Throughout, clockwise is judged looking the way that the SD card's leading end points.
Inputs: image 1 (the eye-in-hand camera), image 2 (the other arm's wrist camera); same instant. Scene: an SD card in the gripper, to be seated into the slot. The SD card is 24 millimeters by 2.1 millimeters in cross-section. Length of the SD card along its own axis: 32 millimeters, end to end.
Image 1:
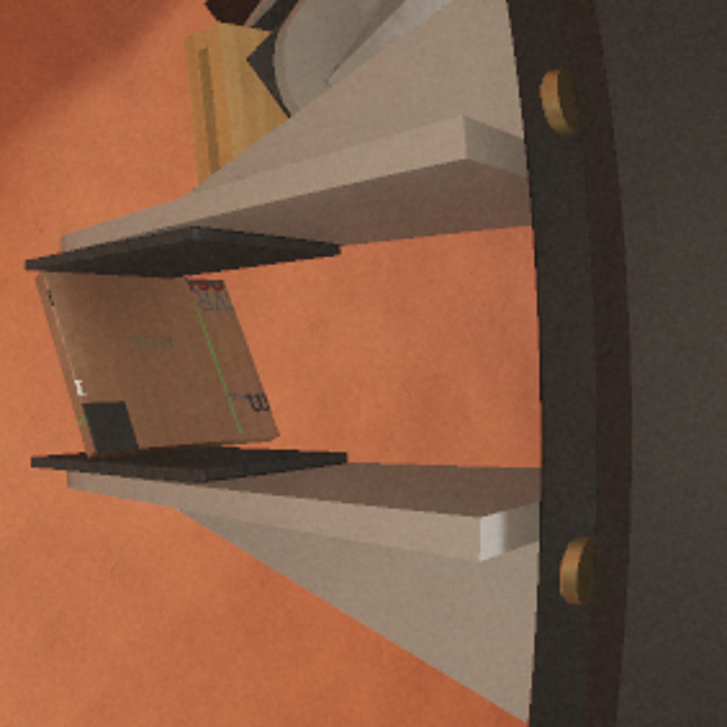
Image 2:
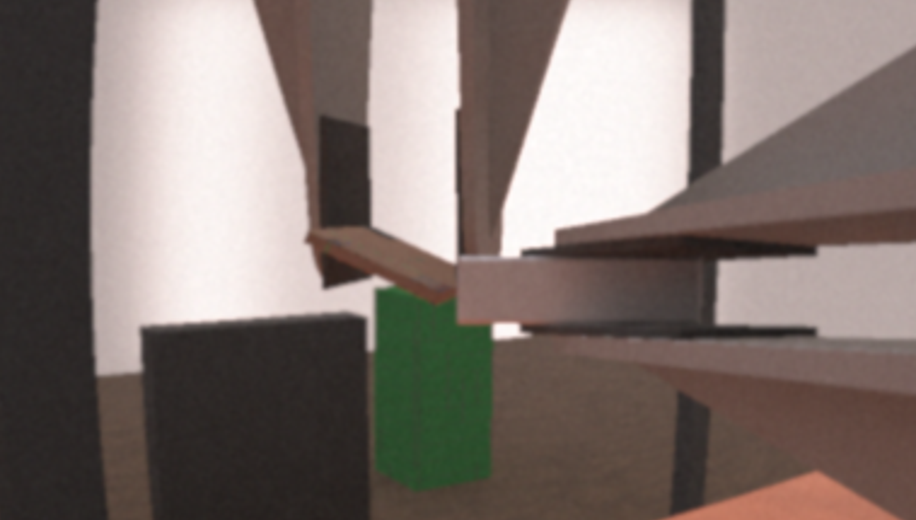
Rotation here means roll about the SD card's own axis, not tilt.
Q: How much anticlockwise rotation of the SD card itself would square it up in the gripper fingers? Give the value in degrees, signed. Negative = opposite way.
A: -24
